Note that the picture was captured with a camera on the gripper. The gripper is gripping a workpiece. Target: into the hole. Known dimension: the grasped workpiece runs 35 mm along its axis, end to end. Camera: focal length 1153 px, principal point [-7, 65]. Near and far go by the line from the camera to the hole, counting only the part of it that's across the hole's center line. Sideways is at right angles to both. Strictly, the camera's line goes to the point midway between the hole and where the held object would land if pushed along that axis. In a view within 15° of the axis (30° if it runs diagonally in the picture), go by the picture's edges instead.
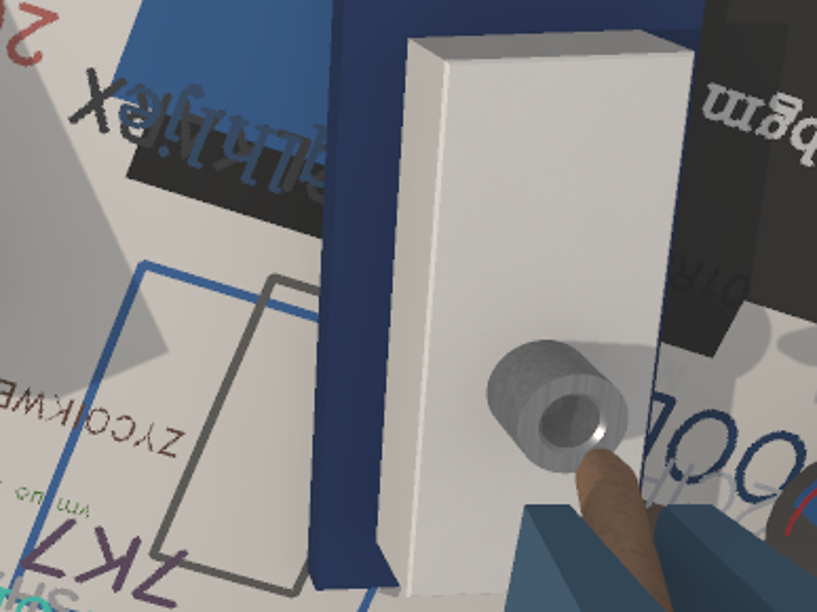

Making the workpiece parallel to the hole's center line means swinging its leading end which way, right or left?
left
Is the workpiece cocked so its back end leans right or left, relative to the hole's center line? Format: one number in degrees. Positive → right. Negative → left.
-16
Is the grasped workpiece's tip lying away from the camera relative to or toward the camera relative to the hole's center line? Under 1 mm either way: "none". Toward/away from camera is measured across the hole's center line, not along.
none
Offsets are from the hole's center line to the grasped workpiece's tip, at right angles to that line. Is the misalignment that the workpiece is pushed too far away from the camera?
No
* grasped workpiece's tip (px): [601, 462]
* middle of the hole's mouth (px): [572, 424]
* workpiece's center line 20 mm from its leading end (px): [623, 558]
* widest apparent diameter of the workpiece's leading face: 37 px
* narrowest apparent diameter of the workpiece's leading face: 29 px
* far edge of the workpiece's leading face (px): [612, 475]
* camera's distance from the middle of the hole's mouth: 18.7 cm
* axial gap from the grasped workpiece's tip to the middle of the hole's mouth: 9.2 mm
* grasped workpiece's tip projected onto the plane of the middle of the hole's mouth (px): [566, 423]
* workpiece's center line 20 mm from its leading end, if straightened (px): [695, 564]
